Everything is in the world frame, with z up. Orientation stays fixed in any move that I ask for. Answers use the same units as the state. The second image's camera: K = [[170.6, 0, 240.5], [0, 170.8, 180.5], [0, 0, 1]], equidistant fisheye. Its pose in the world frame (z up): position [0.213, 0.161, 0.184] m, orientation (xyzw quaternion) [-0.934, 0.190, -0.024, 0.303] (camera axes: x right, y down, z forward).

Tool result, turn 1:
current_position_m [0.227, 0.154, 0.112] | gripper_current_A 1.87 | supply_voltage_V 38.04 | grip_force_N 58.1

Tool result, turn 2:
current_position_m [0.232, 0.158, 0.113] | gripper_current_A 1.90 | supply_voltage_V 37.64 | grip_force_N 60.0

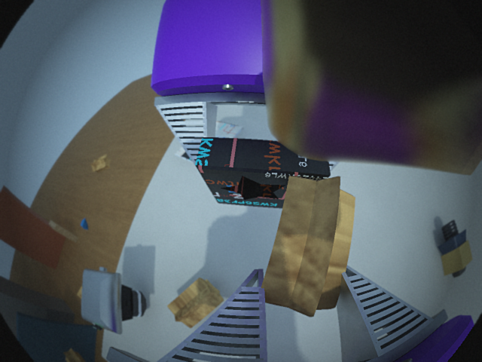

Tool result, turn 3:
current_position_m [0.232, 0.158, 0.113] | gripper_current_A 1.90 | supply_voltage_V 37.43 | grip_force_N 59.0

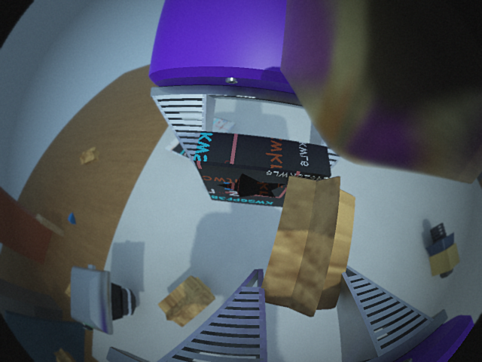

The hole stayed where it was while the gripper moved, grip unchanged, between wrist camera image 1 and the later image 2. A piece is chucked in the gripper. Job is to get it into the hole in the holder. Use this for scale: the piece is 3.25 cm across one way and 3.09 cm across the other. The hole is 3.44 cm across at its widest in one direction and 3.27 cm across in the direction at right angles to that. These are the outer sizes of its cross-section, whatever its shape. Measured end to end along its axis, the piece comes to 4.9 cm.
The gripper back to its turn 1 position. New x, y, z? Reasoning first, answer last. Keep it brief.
Now at [0.232, 0.158, 0.113]
Move by [-0.005, -0.004, -0.001]
x: 0.232 - 0.005 = 0.227
y: 0.158 - 0.004 = 0.154
z: 0.113 - 0.001 = 0.112
=> [0.227, 0.154, 0.112]
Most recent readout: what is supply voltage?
37.43 V
